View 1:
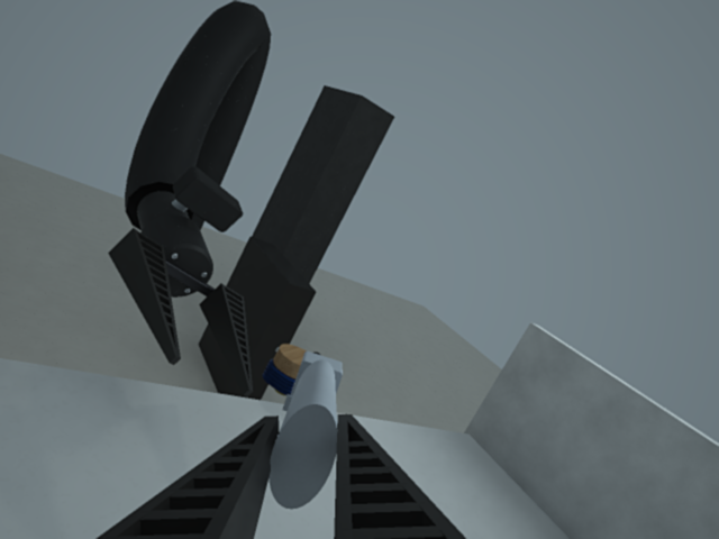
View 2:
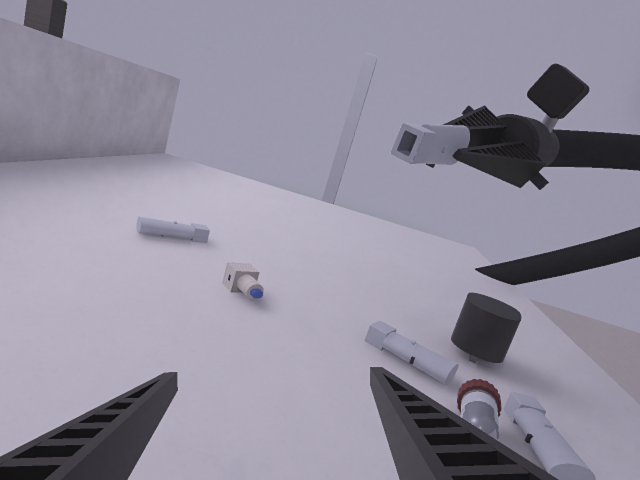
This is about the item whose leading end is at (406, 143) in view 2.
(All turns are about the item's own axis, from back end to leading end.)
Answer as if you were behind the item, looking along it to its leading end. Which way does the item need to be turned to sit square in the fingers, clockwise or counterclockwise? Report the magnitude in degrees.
19° counterclockwise
